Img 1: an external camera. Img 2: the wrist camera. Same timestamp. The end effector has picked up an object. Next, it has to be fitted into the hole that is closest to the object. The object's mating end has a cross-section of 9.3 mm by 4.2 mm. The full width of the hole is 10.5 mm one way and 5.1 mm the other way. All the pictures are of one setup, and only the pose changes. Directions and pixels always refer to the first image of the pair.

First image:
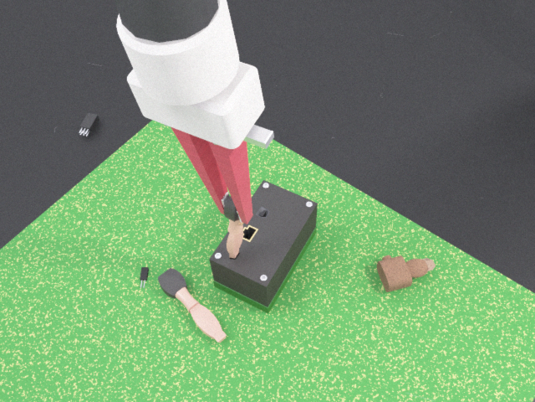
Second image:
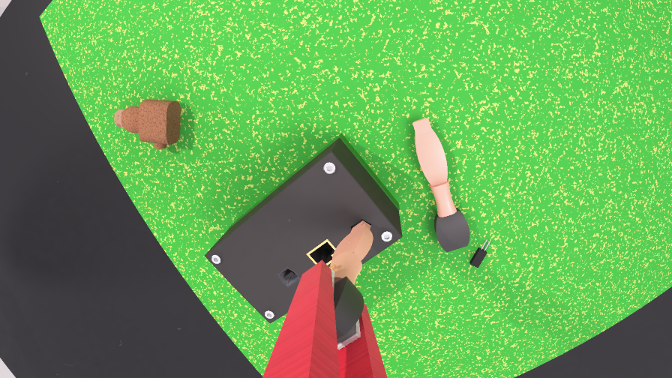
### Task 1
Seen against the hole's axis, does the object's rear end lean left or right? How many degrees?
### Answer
Right, 5°
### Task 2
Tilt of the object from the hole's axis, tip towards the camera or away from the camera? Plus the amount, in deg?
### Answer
Towards, 1°
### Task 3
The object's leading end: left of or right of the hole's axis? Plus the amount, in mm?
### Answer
Left, 0.3 mm
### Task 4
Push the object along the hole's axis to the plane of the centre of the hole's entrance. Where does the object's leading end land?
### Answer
(234, 256)
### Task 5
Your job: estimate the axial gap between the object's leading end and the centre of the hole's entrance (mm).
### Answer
3.7 mm

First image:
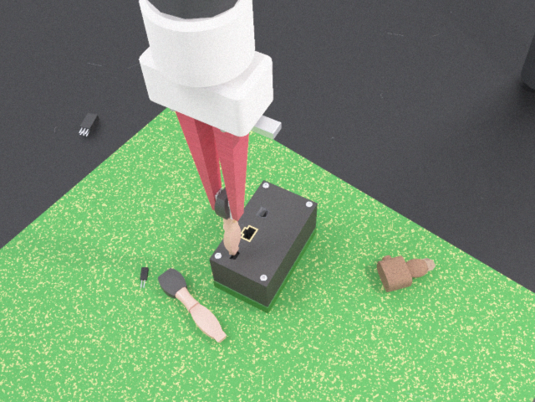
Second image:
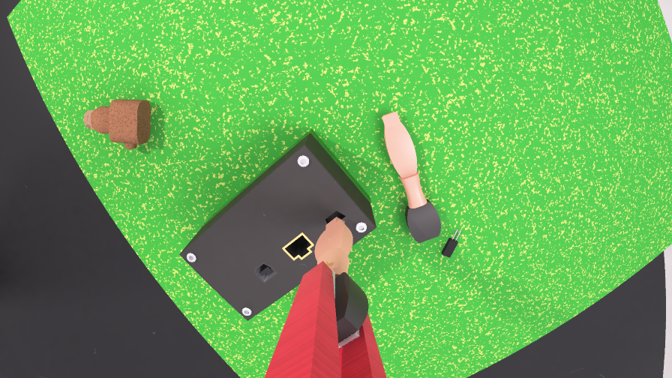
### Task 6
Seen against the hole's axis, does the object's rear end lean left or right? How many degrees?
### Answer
0°
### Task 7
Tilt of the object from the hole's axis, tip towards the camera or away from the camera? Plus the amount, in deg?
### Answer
0°
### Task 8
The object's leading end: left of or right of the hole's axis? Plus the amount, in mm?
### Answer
0.0 mm
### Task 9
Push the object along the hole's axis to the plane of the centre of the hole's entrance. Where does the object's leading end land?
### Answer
(235, 255)
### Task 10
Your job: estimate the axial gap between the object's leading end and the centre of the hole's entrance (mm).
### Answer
6.5 mm

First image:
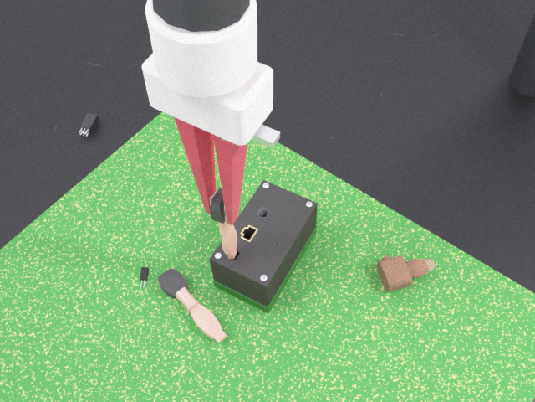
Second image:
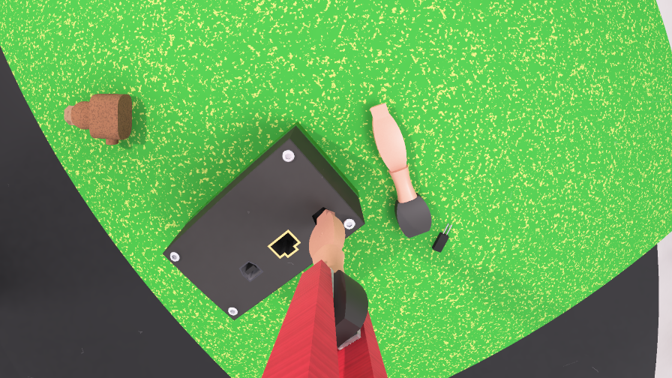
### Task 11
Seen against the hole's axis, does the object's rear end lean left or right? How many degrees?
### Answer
Left, 2°
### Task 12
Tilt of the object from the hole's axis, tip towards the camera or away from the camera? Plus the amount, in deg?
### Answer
Towards, 1°
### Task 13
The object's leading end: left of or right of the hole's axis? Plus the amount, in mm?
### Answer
Left, 1.7 mm
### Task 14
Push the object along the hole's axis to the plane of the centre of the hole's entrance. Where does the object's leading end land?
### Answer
(233, 255)
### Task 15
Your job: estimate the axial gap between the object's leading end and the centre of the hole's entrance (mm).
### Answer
0.9 mm

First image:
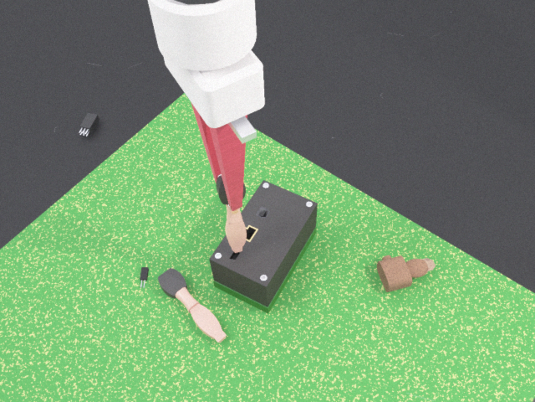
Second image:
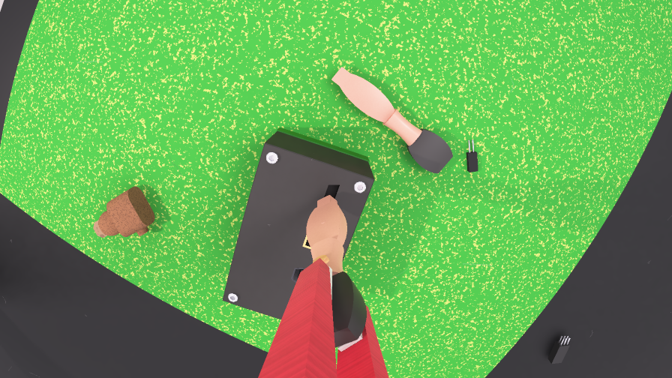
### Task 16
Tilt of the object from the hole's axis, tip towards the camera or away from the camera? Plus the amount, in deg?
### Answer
Towards, 10°
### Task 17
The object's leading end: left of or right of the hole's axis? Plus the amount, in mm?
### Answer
Right, 3.0 mm
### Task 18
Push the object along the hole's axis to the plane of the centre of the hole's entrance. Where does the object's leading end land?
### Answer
(238, 253)
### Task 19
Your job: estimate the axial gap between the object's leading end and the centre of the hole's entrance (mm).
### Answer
5.1 mm

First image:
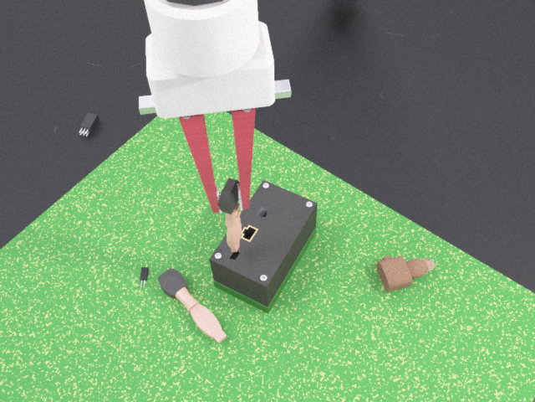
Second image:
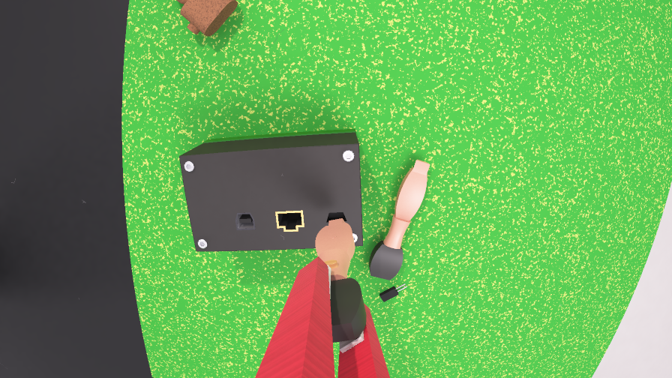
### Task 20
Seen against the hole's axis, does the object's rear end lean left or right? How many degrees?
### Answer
Right, 1°
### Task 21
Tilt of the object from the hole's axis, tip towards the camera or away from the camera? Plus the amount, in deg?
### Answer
Towards, 1°
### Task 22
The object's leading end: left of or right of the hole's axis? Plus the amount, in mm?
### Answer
Right, 1.4 mm
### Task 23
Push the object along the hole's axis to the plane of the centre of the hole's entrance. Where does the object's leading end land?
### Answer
(236, 256)
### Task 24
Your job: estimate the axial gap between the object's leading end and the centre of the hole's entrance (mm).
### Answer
13.2 mm

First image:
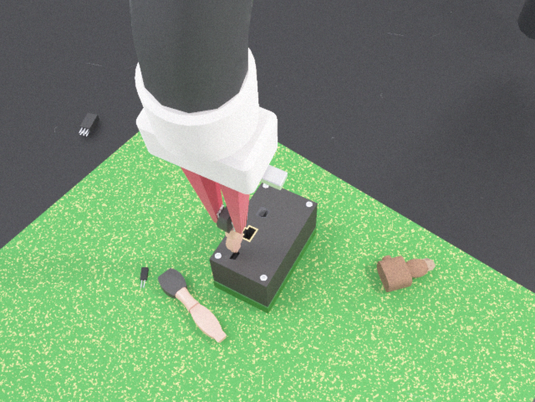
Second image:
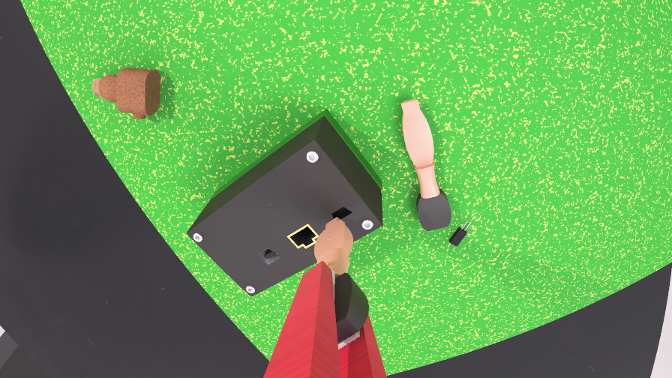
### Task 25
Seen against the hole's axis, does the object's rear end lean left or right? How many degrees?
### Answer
Left, 2°
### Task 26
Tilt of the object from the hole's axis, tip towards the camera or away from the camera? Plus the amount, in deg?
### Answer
Away, 12°
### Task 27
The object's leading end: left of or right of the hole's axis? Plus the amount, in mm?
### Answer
Right, 2.1 mm
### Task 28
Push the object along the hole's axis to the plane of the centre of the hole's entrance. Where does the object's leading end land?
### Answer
(237, 251)
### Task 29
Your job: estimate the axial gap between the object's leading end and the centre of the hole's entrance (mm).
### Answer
5.3 mm
